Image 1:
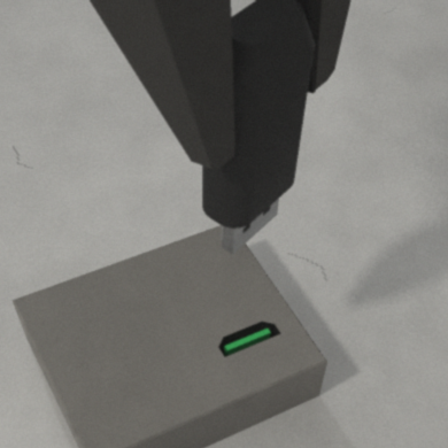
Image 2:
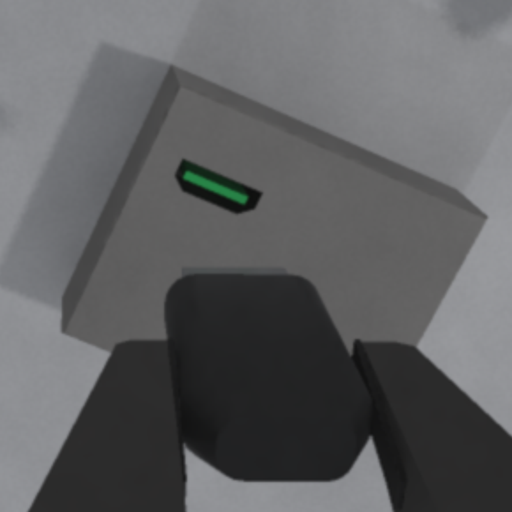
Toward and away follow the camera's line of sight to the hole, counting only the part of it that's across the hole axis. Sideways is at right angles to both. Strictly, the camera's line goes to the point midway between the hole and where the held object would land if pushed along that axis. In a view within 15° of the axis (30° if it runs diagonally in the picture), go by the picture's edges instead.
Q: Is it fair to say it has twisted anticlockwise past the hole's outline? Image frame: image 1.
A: Yes
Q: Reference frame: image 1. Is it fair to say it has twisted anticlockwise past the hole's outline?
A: Yes
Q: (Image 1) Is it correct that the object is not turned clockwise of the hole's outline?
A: Yes
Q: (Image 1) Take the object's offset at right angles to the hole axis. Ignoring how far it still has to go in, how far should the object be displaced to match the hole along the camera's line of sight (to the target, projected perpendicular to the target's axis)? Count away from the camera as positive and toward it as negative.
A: -3.2 mm
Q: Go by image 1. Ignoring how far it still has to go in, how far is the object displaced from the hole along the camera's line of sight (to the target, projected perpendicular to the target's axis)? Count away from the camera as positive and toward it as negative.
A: +3.2 mm
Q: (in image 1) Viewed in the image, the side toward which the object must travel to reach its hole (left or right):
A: Right
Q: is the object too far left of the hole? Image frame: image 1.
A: yes
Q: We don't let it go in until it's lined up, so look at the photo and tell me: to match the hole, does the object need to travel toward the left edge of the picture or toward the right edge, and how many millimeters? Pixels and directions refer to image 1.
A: Toward the right edge, 1.7 mm
